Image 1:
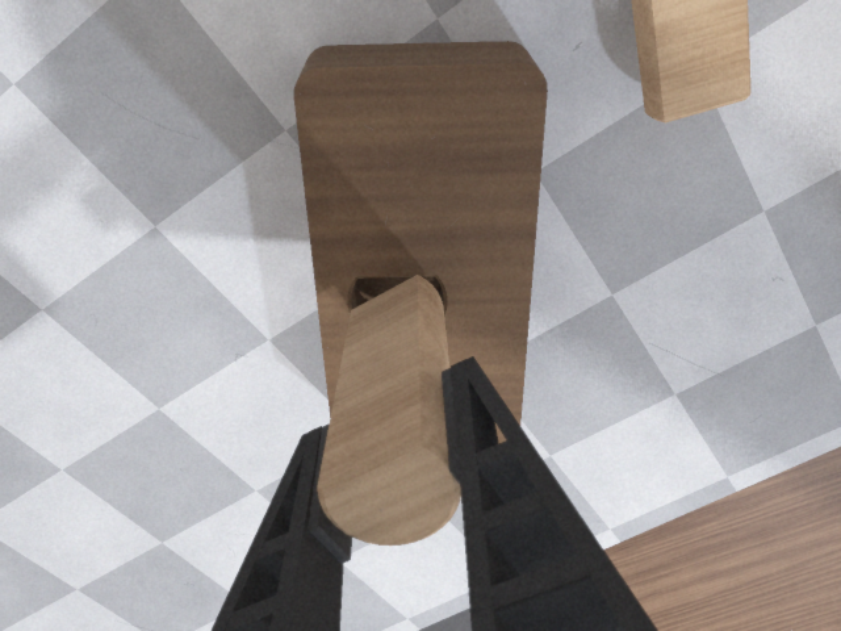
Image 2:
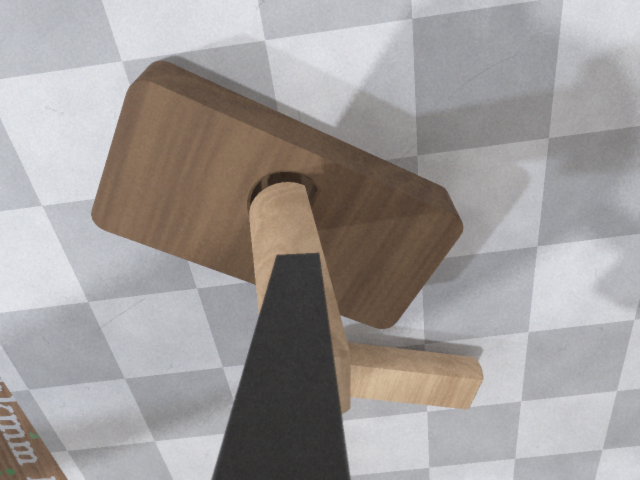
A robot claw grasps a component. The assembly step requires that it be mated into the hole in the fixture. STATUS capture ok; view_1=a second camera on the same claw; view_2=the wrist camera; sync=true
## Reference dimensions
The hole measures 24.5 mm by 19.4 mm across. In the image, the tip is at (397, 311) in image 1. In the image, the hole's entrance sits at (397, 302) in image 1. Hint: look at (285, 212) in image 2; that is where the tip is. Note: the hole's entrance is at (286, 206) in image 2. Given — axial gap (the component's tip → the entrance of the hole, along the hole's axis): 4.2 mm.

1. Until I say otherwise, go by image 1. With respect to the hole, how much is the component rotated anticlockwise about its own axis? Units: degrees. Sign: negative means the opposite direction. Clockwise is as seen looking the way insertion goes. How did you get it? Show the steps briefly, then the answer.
Across its tip, its midline runs from (362, 330) to (433, 292)
Matched to the hole, that would run from (356, 312) to (438, 311)
So it's rolled about 28° anticlockwise
=> 28

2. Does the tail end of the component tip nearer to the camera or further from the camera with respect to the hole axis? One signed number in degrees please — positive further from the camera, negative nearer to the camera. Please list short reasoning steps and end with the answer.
If it were straight, the component would be seen about 32° from end-on
It's seen about 24° from end-on
Its tail end leans 32 - 24 = 8° nearer to the camera, so its tip points further from the camera
=> -8

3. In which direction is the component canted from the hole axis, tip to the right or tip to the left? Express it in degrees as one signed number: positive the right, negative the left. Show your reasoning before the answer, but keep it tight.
Tip at (397, 311)
50 mm back along its center line: (392, 417)
If it were straight, that would be at (396, 446)
The difference has a component of 4.0 px to the left
At about 5.09 px/mm, that's 4.0 / 5.09 = 0.8 mm
Its tail end leans asin(0.8 / 50) = 1° that way, so its tip points to the right
=> 1

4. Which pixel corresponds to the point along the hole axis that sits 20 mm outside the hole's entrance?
(397, 346)

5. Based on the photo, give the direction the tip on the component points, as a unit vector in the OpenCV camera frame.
[-0.01, -0.41, 0.91]

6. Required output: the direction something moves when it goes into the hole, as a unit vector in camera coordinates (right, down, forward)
[-0.03, -0.54, 0.84]

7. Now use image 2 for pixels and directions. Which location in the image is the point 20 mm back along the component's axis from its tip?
(292, 247)

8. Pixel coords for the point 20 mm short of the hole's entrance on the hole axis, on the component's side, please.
(284, 238)

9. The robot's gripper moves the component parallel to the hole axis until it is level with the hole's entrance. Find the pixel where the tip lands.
(285, 205)

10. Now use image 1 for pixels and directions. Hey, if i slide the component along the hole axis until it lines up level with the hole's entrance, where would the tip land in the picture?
(397, 303)

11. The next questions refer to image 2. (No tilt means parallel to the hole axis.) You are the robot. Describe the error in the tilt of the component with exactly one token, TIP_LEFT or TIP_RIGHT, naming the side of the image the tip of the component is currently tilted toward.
TIP_LEFT

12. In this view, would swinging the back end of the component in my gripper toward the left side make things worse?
No
